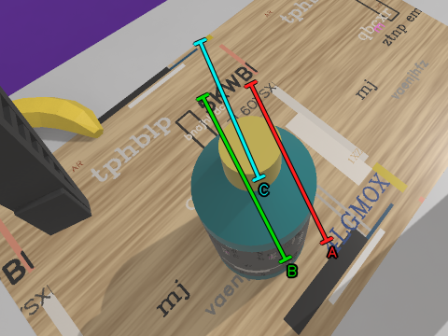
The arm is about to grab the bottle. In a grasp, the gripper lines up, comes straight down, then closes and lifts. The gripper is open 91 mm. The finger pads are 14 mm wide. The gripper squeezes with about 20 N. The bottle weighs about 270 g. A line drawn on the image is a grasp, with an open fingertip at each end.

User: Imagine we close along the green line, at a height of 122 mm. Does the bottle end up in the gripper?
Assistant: Yes.
